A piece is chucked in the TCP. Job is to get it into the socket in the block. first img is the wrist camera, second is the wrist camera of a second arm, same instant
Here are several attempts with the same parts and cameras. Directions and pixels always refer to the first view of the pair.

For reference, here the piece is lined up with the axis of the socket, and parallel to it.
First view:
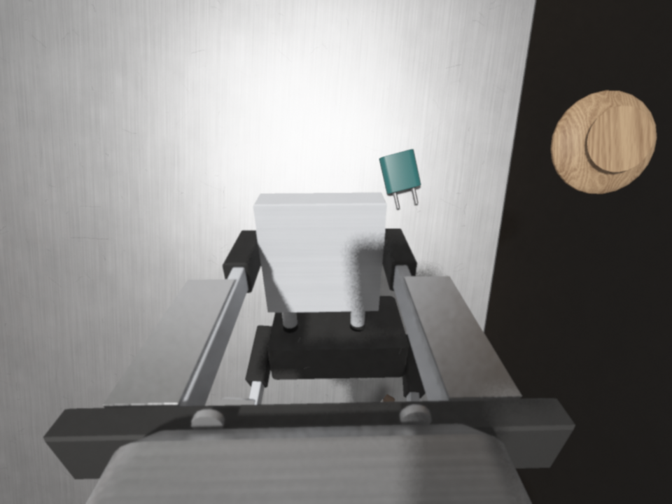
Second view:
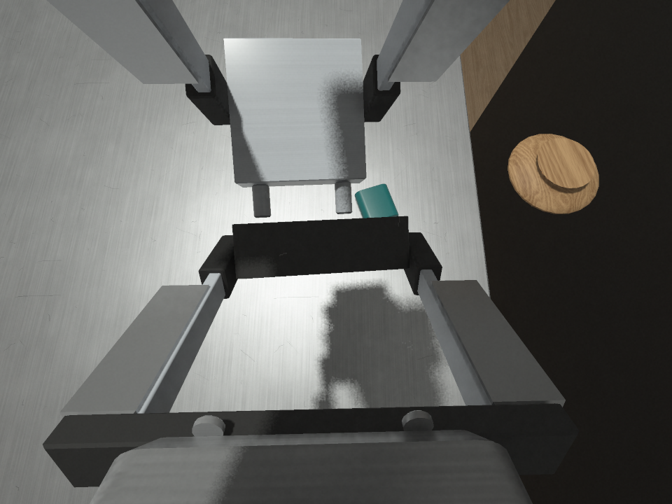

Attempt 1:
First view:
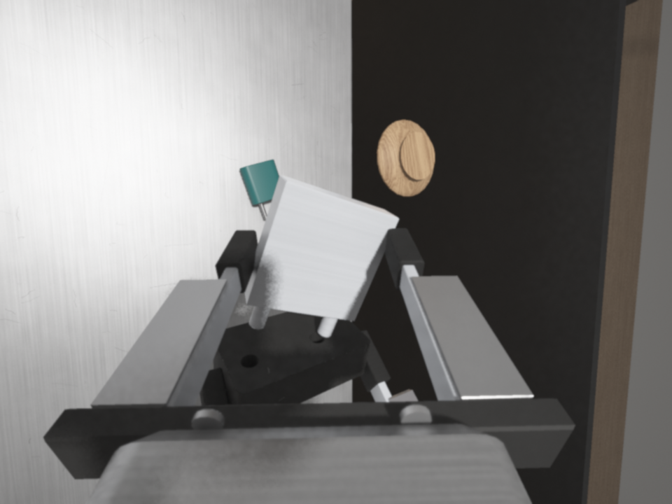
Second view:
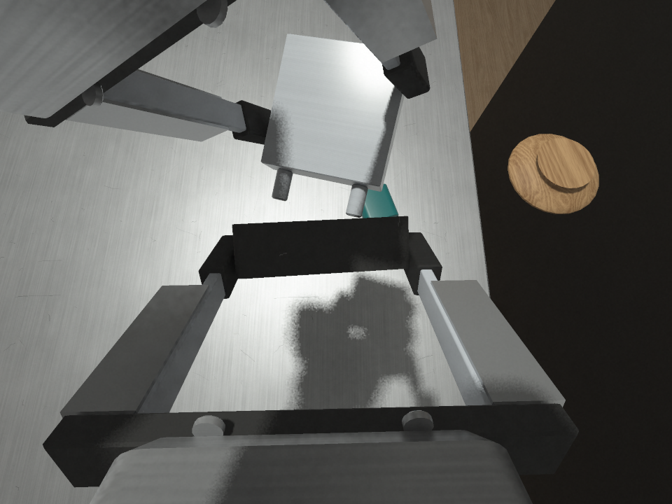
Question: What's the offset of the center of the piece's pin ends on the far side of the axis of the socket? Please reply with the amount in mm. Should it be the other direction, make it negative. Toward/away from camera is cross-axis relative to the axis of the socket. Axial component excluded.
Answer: +6.1
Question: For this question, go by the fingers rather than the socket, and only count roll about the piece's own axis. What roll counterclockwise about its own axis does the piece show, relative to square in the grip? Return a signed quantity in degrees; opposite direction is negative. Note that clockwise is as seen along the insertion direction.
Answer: +19
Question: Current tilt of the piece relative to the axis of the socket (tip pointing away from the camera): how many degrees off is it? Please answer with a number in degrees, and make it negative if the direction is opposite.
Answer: -7
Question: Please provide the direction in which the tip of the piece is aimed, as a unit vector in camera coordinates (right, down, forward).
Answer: [-0.35, 0.90, 0.27]

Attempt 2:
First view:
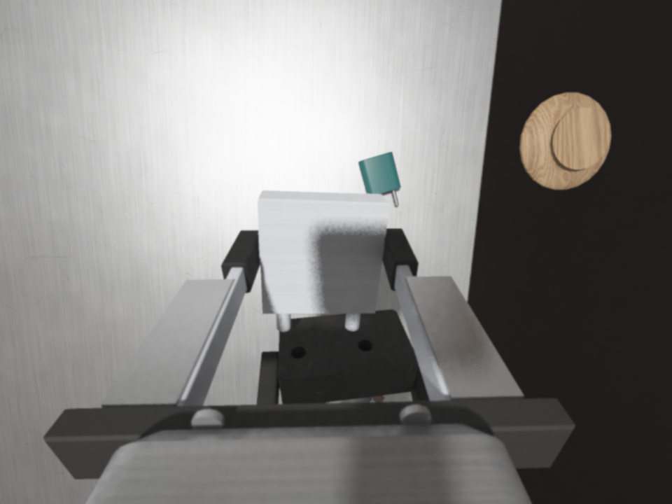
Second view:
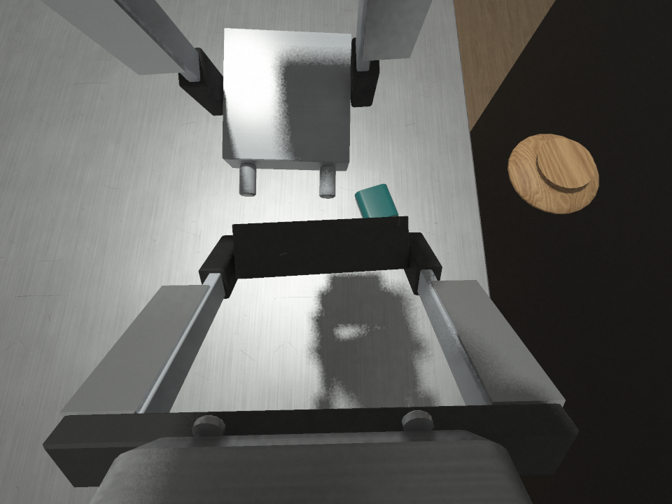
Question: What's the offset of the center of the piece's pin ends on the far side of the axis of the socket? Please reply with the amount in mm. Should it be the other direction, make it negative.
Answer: +3.7
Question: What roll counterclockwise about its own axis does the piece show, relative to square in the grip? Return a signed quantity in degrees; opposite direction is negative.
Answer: +4
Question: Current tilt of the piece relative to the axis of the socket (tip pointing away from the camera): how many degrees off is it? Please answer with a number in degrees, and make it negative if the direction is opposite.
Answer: -6
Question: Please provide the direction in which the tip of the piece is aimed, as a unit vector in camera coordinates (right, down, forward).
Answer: [-0.06, 0.90, 0.42]

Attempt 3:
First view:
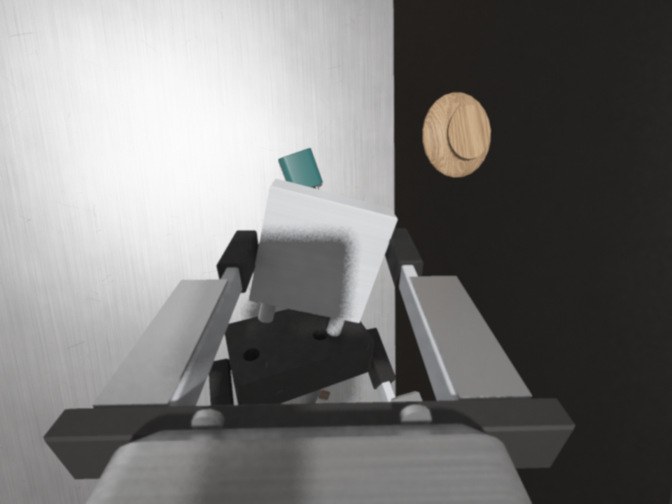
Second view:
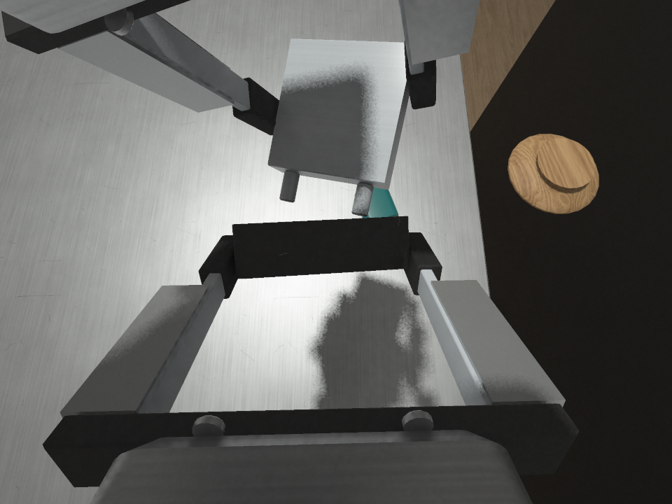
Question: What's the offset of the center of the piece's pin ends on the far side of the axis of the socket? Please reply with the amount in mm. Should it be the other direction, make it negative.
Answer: +5.6
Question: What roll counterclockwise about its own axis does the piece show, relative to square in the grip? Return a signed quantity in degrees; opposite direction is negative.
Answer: +1
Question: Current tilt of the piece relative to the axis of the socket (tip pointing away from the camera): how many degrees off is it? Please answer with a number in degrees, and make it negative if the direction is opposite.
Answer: -3
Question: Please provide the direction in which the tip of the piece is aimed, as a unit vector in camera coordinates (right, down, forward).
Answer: [-0.26, 0.88, 0.40]
